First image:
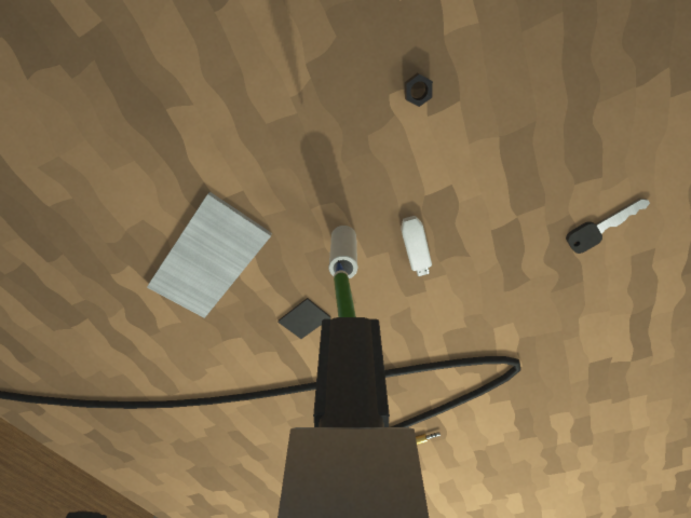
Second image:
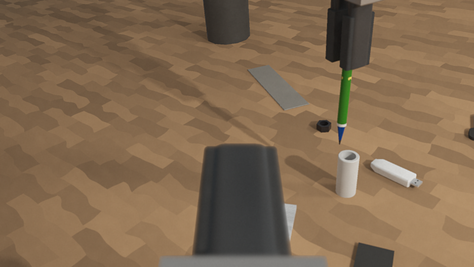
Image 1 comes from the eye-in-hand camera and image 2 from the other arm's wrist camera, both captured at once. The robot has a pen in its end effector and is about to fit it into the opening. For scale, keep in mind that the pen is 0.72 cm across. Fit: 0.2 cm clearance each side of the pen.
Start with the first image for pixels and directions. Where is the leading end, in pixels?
(338, 260)

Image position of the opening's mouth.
(343, 268)

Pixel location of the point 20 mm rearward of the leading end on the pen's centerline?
(341, 280)

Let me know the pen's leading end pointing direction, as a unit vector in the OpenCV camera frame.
[-0.10, -0.47, 0.88]

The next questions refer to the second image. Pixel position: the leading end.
(339, 144)

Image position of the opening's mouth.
(348, 155)

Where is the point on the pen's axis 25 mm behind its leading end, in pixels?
(342, 115)

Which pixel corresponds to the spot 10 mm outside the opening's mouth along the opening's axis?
(349, 145)

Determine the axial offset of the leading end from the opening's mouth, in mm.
6.3

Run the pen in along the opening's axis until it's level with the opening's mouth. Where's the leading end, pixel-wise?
(339, 150)

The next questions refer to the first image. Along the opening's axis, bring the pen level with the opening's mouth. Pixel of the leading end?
(338, 254)

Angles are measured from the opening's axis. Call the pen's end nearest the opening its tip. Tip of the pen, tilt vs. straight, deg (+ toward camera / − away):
-5°

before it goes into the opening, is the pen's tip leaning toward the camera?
no

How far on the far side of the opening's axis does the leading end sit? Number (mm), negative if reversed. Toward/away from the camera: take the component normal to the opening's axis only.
-8.9

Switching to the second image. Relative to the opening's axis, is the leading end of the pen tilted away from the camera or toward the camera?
toward

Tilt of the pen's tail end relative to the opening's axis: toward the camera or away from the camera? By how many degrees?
7° away
